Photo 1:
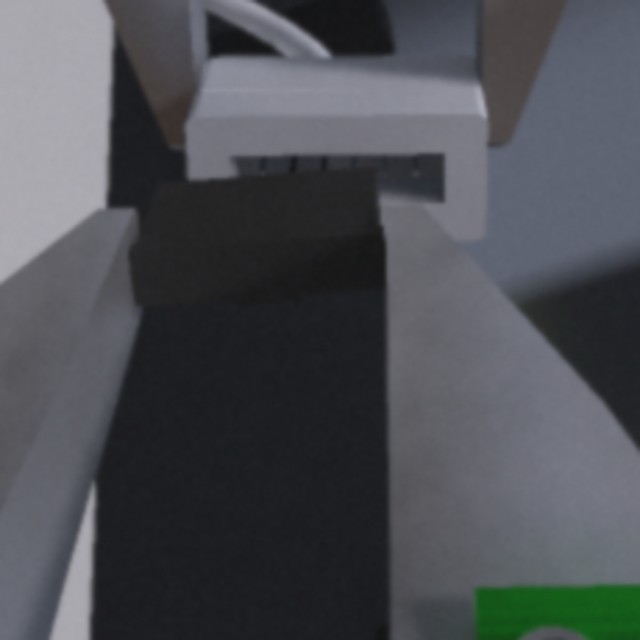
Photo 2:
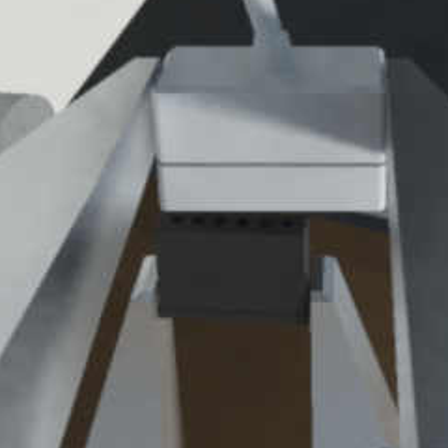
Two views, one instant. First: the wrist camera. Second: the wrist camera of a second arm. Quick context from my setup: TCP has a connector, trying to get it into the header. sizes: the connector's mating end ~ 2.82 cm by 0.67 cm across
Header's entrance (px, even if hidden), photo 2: [276, 183]
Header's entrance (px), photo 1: [338, 179]
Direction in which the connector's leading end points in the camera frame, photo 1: [-0.03, -0.33, 0.94]
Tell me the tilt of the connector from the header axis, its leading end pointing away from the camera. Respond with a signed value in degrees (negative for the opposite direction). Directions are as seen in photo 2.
0
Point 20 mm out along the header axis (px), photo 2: [279, 273]
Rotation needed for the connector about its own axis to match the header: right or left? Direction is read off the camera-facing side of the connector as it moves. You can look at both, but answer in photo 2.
Right
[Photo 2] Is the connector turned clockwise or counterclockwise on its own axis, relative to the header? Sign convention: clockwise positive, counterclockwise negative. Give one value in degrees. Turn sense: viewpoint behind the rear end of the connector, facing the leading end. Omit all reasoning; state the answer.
-4
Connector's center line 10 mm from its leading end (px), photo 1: [264, 232]
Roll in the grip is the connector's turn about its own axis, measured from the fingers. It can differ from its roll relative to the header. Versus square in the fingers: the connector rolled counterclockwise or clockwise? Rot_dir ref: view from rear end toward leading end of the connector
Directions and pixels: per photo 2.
Counterclockwise
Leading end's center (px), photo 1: [270, 197]
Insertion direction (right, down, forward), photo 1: [-0.03, -0.33, 0.94]
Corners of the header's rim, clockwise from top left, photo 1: [229, 155], [445, 153], [444, 202], [232, 205]
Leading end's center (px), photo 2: [231, 221]
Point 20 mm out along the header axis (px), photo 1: [333, 248]
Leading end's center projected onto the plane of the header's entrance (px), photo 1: [274, 172]
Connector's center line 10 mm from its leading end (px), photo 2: [234, 266]
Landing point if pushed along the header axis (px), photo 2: [229, 186]
